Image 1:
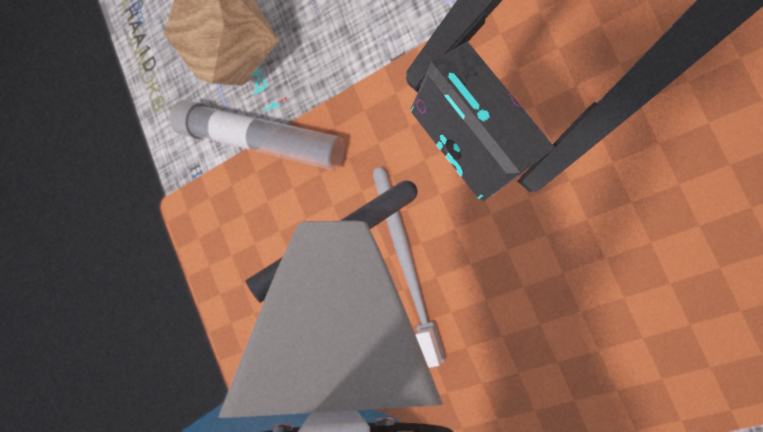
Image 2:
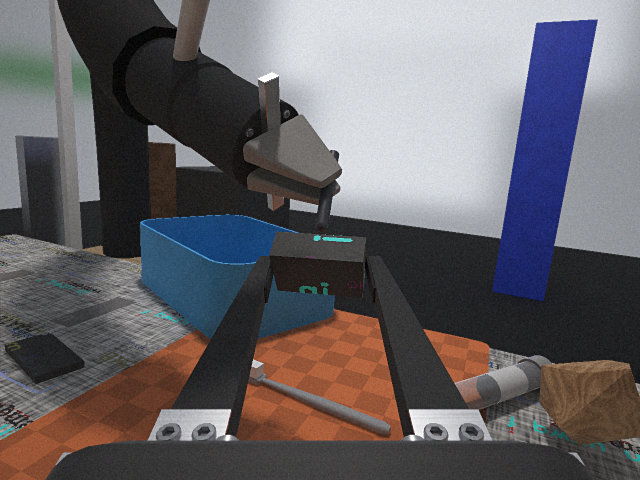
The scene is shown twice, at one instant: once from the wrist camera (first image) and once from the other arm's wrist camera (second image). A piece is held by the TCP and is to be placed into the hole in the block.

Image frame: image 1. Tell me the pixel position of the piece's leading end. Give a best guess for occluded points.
[414, 186]
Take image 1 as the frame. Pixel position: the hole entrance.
[452, 150]
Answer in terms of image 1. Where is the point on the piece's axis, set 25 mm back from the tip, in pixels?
[348, 229]
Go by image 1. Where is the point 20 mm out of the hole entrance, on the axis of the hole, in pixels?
[402, 183]
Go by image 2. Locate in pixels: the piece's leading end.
[320, 231]
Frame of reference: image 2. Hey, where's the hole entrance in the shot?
[320, 255]
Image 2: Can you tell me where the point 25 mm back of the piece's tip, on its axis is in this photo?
[326, 193]
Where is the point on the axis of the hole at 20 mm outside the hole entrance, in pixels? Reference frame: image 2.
[326, 225]
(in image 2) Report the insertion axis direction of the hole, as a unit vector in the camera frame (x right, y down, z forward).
[-0.15, 0.73, -0.66]
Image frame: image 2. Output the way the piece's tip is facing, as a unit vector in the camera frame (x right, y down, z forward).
[-0.14, 0.82, -0.56]
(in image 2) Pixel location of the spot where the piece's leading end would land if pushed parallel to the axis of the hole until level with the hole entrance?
[315, 256]
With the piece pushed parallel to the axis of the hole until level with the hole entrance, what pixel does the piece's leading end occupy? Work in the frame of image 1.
[456, 158]
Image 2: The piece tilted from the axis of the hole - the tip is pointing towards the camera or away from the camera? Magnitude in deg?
7.3° away
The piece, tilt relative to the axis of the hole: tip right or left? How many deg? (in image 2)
2.0° right
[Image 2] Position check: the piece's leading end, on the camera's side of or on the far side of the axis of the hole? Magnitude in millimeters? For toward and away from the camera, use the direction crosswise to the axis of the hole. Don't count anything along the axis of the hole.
1.6 mm to the far side
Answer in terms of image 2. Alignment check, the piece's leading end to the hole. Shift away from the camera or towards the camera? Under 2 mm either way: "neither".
neither
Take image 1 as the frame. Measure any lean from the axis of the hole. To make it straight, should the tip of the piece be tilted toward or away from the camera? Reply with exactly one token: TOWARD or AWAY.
TOWARD
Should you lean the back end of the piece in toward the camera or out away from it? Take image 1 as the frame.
away
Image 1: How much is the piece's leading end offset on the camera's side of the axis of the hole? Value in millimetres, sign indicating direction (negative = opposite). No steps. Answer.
-0.6
